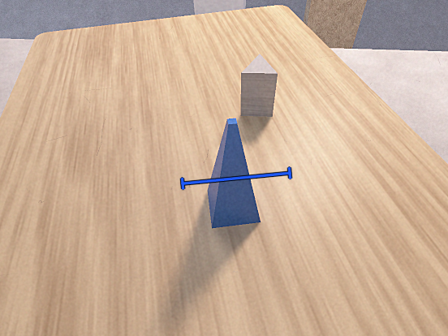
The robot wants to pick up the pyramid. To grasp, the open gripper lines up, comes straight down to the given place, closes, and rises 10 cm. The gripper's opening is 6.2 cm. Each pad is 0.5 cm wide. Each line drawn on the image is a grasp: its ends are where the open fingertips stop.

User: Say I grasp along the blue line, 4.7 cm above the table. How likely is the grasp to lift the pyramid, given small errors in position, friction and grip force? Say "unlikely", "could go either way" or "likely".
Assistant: unlikely
